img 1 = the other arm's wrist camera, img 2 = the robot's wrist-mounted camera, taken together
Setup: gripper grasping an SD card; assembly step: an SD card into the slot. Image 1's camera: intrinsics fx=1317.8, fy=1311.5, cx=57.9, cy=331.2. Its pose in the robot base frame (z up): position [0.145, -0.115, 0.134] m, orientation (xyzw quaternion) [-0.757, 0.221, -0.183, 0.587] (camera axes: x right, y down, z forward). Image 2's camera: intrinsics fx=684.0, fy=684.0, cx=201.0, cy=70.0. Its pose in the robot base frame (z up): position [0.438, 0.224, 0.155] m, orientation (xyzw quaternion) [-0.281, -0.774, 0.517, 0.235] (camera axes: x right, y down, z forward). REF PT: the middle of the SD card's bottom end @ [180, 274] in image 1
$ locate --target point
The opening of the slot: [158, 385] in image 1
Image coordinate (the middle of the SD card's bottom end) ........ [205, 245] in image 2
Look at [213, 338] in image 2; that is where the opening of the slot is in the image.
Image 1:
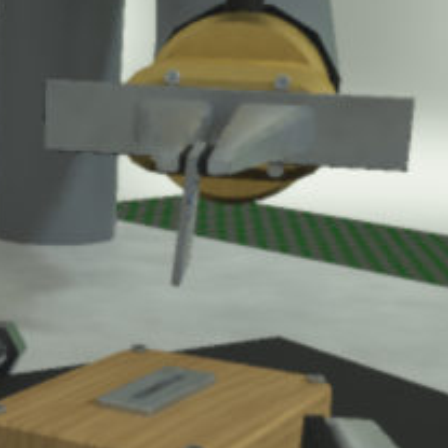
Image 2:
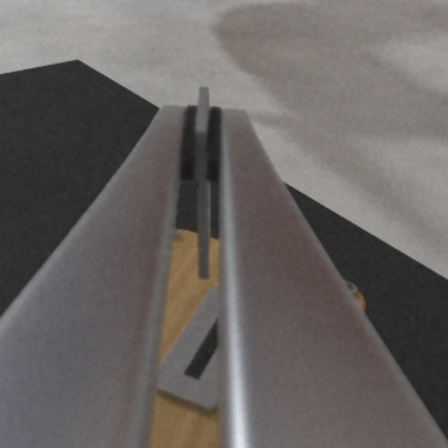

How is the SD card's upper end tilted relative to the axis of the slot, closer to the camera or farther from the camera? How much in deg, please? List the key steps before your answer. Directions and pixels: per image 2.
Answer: If it were straight, the SD card would be seen about 55° from end-on
It's seen about 57° from end-on
Its upper end leans 57 - 55 = 2° farther from the camera, so its leading end points closer to the camera
Final answer: farther, 2°
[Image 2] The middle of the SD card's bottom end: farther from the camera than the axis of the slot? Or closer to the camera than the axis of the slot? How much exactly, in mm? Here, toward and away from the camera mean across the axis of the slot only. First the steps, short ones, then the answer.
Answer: Image 2: leading end at [205, 245], slot at [213, 338]
Image 1: leading end at [180, 274], slot at [158, 385]
Let g be the gap along the axis, d the offset away from image 2's camera, and s the offset to the right in image 2
s ≈ -3.8 mm
In image 2 it looks 18.3 mm out along the axis: 0.74 g + 0.67 d + 0.01 s = 18.3
In image 1 it looks 28.0 mm out along the axis: 0.96 g - 0.28 d + 0.04 s = 28.0
Solving: g = 28.2 mm, d = -3.8 mm
Final answer: closer, 3.8 mm
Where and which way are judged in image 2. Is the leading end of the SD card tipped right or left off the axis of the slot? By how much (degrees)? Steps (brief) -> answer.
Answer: Leading end at [205, 245]
30 mm back along its center line: [202, 116]
If it were straight, that would be at [216, 119]
The difference has a component of 13.9 px left
At about 4.99 px/mm, that's 13.9 / 4.99 = 2.8 mm
Its upper end leans asin(2.8 / 30) = 5° that way, so its leading end points right
Final answer: right, 5°
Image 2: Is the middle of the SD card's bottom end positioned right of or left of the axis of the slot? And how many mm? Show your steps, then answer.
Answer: Leading end at [205, 245], slot at [213, 338]
Gap along the axis ≈ 28.2 mm
Pushed straight in, it lands at [195, 349]
Its miss has a component of 16.4 px left
Scale that way ≈ 4.31 px/mm
Offset = 16.4 / 4.31 = 3.8 mm
Final answer: left, 3.8 mm
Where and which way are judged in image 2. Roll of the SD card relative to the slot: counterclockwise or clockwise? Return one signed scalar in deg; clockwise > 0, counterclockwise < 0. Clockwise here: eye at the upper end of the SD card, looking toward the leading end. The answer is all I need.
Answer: -22
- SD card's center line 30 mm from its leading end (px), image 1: [195, 156]
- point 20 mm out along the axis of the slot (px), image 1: [161, 308]
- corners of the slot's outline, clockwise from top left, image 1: [126, 396], [175, 373], [188, 375], [140, 399]
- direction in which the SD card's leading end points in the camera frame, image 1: [-0.10, 0.95, 0.29]
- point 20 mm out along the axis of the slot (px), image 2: [220, 268]
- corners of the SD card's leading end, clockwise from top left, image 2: [201, 216], [210, 216], [209, 279], [198, 279]
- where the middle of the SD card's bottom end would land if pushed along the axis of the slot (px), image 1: [175, 382]
